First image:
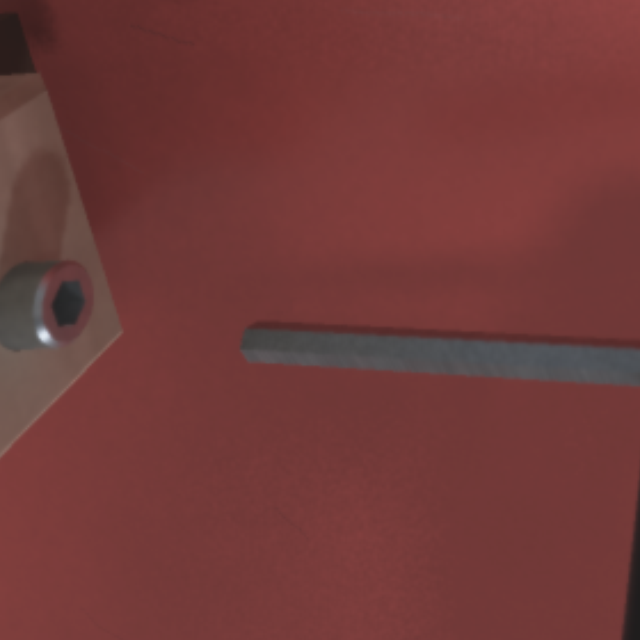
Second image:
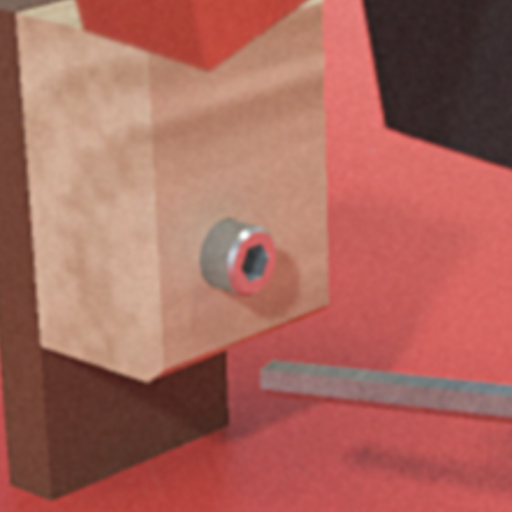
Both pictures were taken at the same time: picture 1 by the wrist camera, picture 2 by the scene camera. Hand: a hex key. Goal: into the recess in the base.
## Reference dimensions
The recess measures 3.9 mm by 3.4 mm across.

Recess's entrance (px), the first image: [68, 303]
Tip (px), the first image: [251, 340]
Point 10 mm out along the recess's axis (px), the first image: [186, 296]
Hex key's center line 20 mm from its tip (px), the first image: [460, 352]
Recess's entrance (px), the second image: [255, 262]
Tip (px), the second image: [270, 378]
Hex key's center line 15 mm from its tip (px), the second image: [396, 391]
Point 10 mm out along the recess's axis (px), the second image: [335, 286]
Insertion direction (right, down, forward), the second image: [-0.76, -0.31, 0.57]
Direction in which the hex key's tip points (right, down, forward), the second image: [-0.75, -0.16, 0.64]
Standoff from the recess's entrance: 10 mm
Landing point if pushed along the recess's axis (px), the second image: [193, 352]
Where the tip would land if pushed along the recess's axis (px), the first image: [145, 346]
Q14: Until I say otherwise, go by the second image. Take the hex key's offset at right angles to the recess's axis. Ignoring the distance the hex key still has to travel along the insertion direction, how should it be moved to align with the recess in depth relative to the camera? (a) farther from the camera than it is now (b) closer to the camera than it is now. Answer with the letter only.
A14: a
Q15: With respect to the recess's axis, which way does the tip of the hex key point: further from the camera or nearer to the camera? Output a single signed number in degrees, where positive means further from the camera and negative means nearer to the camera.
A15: 3.8
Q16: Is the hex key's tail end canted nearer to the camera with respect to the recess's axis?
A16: Yes
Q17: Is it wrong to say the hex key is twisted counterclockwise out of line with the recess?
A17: No
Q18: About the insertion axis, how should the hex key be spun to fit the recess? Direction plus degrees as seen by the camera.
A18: CW 17.0°
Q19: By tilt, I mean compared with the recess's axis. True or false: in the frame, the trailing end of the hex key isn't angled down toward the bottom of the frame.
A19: True
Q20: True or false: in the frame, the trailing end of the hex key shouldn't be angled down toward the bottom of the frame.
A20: False
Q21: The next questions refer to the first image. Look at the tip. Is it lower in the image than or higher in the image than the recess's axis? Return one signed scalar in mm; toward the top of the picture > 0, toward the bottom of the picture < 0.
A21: -4
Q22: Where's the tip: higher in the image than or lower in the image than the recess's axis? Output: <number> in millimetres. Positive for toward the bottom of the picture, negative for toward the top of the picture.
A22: 4
